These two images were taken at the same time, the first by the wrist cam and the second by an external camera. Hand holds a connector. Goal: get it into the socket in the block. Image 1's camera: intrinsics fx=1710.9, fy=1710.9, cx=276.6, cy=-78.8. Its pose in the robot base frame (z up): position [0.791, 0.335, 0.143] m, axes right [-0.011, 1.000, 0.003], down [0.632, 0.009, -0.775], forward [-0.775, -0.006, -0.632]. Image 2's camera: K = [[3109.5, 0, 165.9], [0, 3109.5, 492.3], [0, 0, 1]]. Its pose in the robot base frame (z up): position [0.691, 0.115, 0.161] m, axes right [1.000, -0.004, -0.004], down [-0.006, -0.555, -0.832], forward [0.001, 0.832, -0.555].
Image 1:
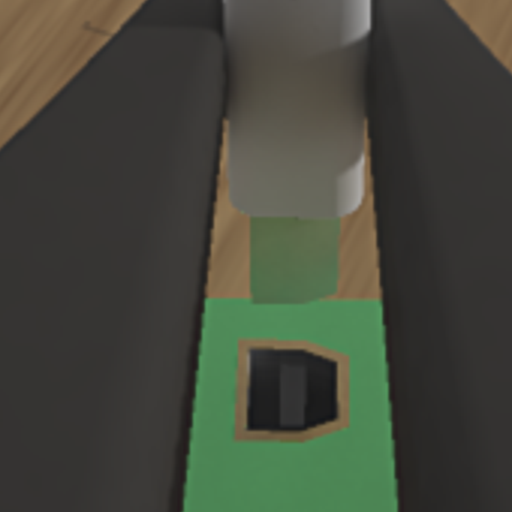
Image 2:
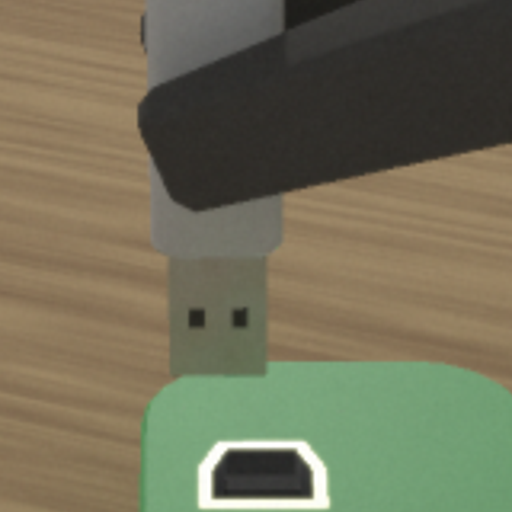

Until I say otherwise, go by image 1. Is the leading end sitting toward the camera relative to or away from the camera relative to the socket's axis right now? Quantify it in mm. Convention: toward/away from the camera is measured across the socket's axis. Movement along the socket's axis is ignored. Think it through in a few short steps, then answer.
Image 1: leading end at (294, 268), socket at (292, 389)
Image 2: leading end at (218, 354), socket at (262, 474)
Let g be the gap along the axis, d the offset away from image 1's camera, and s the offset to the right in image 1
s ≈ 0.0 mm
In image 1 it looks 10.0 mm out along the axis: 0.58 g + 0.81 d = 10.0
In image 2 it looks 9.9 mm out along the axis: 0.84 g - 0.02 d + 0.55 s = 9.9
Solving: g = 11.9 mm, d = 3.8 mm
So: away, 3.8 mm

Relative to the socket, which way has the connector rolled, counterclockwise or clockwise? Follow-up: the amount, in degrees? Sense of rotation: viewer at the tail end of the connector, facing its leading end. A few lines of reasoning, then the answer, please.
Across its leading end, its midline runs from (252, 268) to (337, 269)
Matched to the socket, that would run from (252, 268) to (337, 269)
So it's rolled about 0°
So: 0°
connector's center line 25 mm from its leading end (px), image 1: (296, 54)
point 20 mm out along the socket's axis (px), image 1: (294, 241)
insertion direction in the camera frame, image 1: [0.00, 0.78, 0.63]
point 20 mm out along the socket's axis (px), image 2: (265, 269)
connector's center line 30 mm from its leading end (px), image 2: (214, 24)
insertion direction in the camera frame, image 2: [0.00, 0.83, 0.55]
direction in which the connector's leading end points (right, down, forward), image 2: [0.02, 0.83, 0.56]
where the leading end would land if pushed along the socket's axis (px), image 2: (217, 474)
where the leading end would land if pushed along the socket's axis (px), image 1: (293, 354)
